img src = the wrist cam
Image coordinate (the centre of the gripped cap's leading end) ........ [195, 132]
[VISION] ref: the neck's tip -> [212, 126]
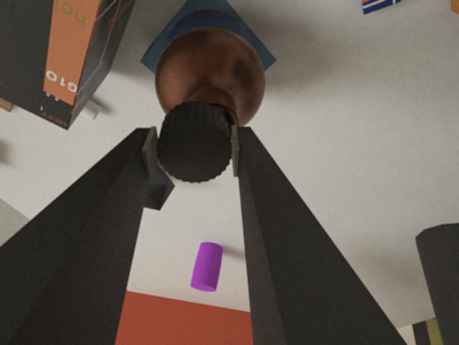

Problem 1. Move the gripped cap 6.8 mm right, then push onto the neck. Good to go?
Not yet. Swing the gripped cap's tail end 4 degrees away from the camera, pivoting on its leading end. Then make that move, and slide it straight on.
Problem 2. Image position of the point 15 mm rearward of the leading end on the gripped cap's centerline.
[194, 153]
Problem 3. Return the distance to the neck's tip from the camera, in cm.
11.0 cm
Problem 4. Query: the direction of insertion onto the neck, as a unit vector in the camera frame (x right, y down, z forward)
[-0.07, -0.65, 0.76]
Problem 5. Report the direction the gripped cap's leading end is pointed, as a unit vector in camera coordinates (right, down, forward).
[-0.08, -0.60, 0.80]
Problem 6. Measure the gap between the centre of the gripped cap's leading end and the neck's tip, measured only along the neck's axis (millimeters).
4.1 mm
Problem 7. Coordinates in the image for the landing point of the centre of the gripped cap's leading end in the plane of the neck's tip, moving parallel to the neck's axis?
[195, 126]
